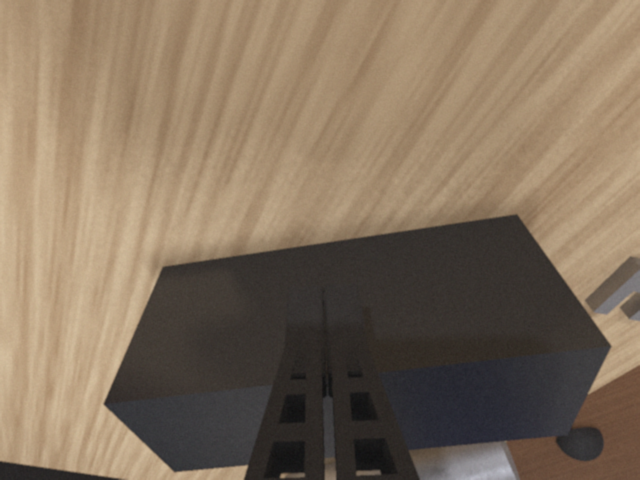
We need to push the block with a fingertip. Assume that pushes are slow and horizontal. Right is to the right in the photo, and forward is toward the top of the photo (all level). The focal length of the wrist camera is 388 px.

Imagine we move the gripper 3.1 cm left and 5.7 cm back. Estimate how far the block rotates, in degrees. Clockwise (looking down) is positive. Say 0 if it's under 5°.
-17

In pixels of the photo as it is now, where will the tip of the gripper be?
[235, 407]

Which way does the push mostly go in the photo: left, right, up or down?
down

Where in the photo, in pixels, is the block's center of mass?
[346, 343]

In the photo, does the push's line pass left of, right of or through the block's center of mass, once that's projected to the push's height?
Left of it
